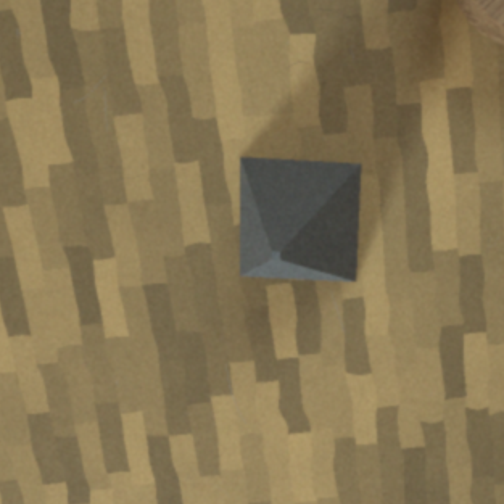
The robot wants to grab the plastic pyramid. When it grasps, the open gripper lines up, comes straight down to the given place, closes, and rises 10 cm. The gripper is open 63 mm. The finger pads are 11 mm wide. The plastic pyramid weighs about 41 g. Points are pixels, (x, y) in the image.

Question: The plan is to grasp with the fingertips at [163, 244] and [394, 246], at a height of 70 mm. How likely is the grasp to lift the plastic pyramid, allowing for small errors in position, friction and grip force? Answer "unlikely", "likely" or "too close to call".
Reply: too close to call
